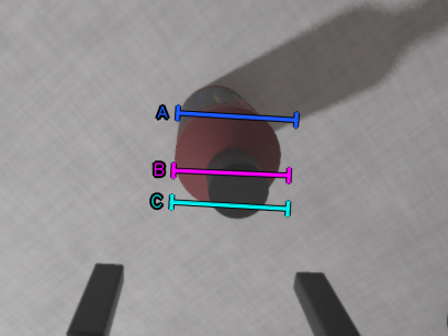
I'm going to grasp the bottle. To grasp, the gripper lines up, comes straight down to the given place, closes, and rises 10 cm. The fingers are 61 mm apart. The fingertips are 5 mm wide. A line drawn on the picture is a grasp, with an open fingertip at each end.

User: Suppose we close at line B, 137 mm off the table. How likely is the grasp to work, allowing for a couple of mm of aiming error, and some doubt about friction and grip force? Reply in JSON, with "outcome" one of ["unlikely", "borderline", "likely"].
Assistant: {"outcome": "likely"}
